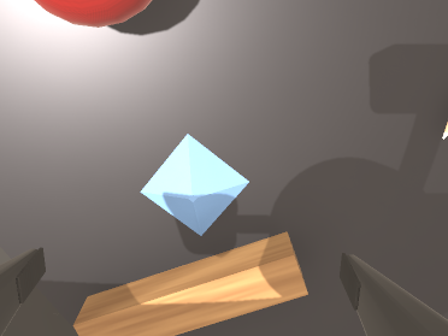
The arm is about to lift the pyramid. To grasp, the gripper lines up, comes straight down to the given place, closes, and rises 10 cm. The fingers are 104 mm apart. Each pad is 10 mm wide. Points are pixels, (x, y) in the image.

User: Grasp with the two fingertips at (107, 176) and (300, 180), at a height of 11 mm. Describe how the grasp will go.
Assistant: It slips out of the fingers as they lift.
